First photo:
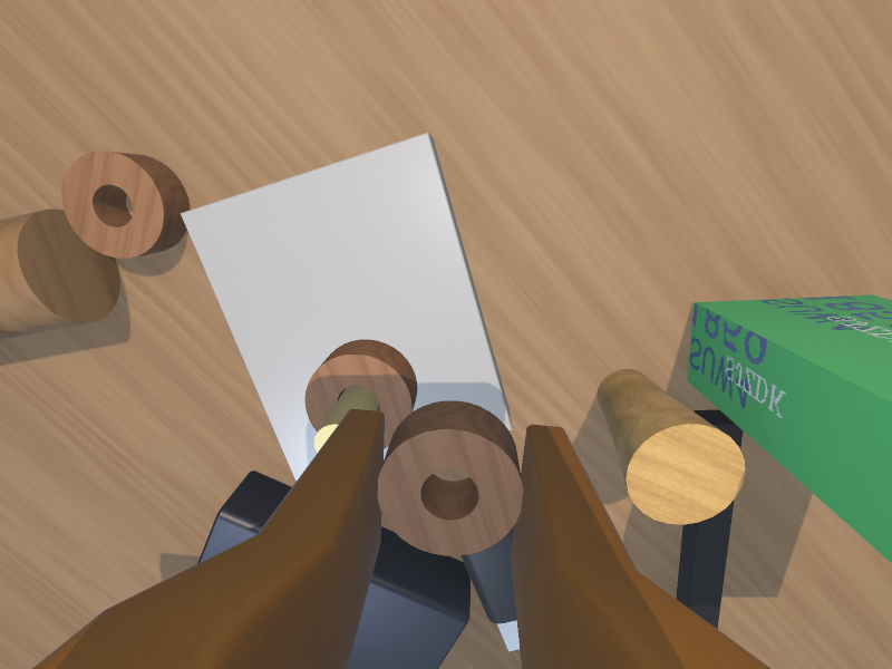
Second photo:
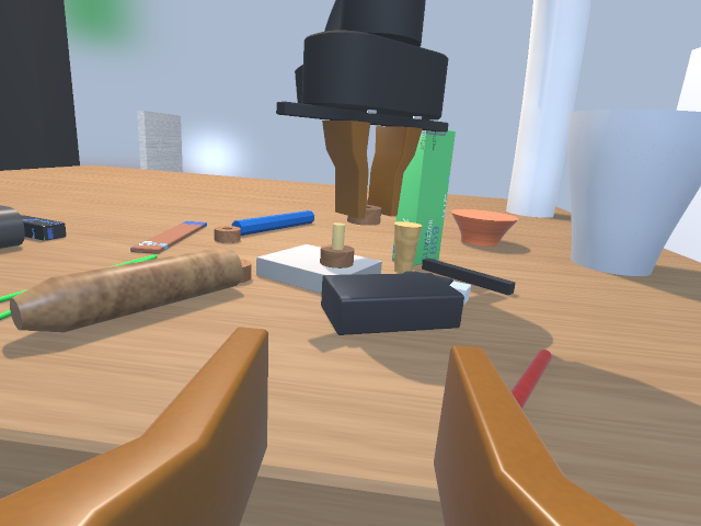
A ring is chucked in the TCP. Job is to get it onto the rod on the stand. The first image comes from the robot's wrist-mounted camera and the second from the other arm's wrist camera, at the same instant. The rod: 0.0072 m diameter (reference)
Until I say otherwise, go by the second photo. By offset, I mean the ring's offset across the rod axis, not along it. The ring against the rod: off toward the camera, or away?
away
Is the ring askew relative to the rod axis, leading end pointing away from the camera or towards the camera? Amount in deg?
0°
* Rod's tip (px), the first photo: (336, 445)
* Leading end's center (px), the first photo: (452, 459)
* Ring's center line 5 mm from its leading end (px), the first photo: (451, 477)
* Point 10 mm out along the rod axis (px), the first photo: (317, 481)
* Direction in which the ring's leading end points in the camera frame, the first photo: [0.06, -0.29, 0.96]
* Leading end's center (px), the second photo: (363, 222)
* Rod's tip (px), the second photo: (339, 224)
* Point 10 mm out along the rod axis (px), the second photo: (340, 207)
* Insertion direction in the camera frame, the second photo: [-0.07, 0.96, 0.27]
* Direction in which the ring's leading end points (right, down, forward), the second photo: [-0.07, 0.96, 0.27]
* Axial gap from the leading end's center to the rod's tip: 0 mm
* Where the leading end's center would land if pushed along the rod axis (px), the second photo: (363, 222)
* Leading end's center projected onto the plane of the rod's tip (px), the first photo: (452, 458)
